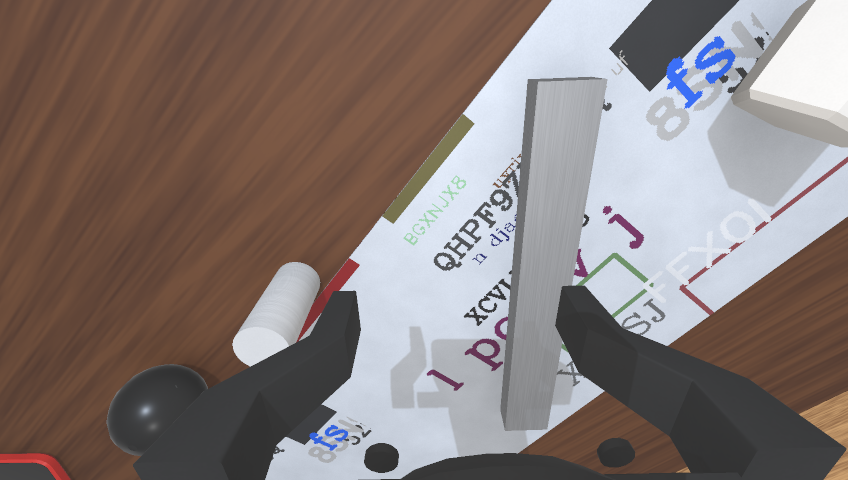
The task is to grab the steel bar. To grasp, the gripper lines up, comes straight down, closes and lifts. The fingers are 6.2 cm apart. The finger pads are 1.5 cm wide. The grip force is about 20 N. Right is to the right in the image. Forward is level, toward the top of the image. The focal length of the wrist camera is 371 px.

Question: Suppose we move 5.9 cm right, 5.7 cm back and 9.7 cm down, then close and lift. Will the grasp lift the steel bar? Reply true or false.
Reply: true
